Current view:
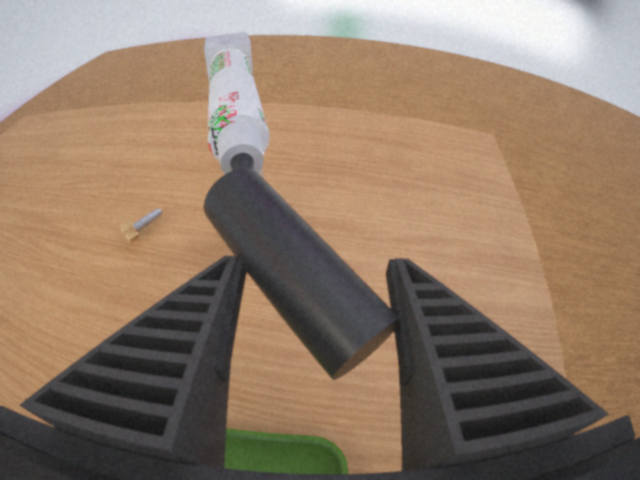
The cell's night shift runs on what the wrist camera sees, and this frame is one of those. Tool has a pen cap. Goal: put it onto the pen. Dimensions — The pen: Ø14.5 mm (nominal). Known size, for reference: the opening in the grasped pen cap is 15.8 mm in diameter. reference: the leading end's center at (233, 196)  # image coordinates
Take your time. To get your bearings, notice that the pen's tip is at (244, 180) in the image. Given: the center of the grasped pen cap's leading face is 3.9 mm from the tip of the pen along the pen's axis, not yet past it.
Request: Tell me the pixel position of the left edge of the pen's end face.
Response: (237, 181)

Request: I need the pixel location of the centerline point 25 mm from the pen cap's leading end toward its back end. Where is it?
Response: (286, 258)

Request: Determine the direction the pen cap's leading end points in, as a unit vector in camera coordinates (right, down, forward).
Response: [-0.62, -0.65, 0.44]

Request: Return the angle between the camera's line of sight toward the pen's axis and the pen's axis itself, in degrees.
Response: 36

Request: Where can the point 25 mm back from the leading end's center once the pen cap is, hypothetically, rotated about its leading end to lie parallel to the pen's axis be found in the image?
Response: (242, 267)

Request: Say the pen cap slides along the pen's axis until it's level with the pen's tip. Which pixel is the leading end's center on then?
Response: (232, 188)

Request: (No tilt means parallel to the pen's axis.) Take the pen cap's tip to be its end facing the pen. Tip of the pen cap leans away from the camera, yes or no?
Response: No

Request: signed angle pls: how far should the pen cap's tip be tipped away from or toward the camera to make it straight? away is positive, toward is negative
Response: +5°

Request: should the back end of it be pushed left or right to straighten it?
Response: left
